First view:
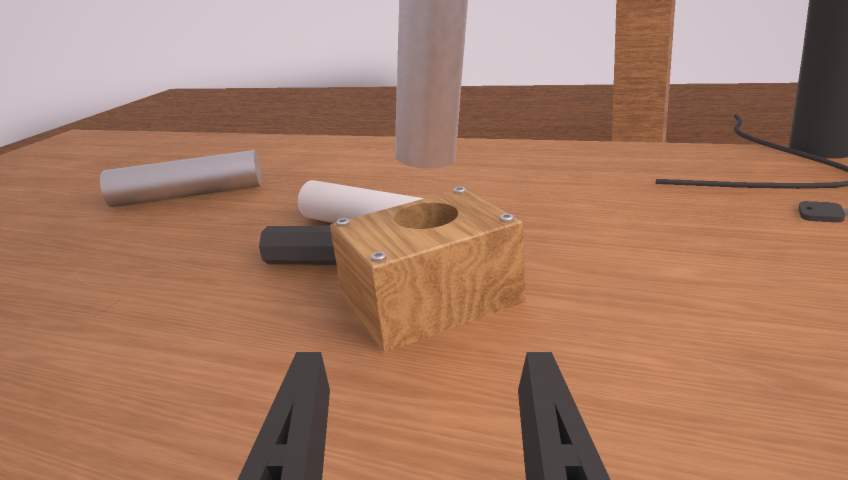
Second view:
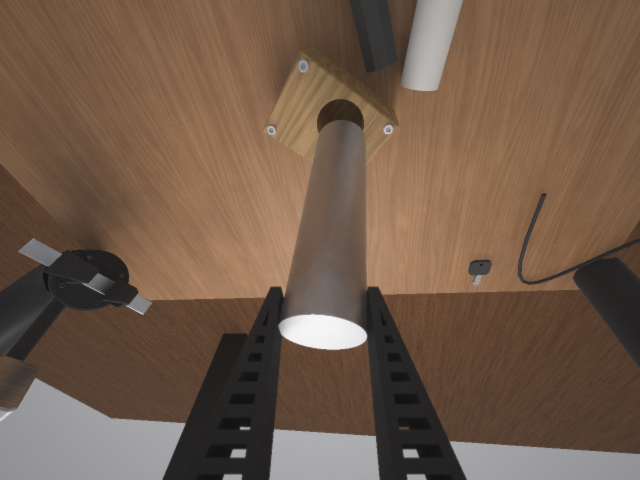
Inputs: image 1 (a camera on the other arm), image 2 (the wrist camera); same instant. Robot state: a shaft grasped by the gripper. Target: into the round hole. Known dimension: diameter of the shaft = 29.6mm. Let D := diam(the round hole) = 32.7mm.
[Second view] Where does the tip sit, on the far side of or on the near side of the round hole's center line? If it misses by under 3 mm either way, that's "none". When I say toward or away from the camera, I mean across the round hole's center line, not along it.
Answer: none
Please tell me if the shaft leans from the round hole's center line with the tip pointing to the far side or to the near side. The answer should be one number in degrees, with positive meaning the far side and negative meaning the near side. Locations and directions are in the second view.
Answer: -9.5
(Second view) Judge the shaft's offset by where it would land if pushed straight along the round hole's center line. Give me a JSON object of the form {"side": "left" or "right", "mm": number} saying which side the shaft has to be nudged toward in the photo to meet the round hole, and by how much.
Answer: {"side": "left", "mm": 2.7}
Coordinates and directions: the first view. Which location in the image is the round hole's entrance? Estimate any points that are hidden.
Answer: (426, 215)
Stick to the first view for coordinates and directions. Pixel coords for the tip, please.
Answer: (425, 156)
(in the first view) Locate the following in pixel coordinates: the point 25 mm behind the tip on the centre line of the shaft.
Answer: (427, 106)
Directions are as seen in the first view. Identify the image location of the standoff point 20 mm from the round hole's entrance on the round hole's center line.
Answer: (422, 177)
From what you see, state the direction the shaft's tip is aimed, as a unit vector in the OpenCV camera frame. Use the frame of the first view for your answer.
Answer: [-0.05, 0.86, 0.50]
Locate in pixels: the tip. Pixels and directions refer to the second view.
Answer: (341, 143)
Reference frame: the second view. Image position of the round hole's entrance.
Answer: (340, 124)
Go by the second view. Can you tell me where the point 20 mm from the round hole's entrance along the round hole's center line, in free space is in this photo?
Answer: (338, 135)
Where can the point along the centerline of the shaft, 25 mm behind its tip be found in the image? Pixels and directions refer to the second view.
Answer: (339, 168)
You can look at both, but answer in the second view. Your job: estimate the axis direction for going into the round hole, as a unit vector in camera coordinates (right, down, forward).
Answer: [0.10, -0.65, 0.76]
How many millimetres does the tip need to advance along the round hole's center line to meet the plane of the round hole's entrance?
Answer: 30.5 mm
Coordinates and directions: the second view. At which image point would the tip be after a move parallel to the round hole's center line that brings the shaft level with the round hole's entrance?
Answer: (343, 126)
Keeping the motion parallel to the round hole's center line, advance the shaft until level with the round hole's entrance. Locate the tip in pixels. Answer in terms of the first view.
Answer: (430, 213)
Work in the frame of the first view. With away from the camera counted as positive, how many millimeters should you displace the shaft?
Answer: -1.5 mm
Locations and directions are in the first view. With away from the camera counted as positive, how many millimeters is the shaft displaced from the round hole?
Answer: 1.5 mm
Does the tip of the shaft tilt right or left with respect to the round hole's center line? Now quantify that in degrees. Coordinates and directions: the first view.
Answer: left, 8.1°
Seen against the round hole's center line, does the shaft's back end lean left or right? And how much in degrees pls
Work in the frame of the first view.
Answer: right, 8.1°
